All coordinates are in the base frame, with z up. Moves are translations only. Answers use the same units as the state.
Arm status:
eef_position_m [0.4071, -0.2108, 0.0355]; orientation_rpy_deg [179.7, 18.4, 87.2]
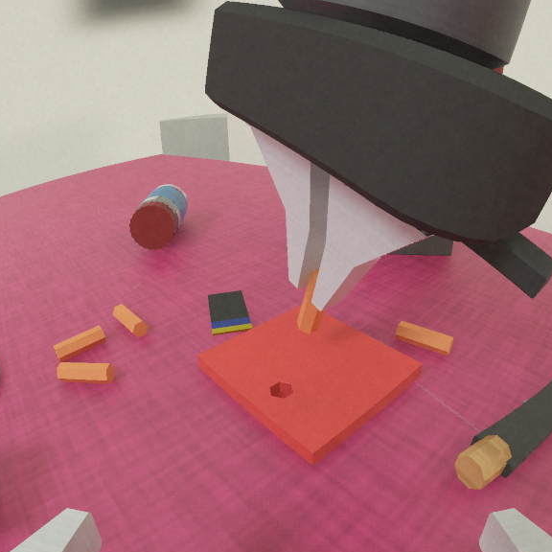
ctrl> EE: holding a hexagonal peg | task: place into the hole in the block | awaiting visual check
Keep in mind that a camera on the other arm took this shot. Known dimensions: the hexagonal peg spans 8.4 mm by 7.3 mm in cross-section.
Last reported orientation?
[179.7, 18.4, 87.2]

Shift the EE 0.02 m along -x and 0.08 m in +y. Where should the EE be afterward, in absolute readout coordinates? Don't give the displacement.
[0.3871, -0.1308, 0.0355]
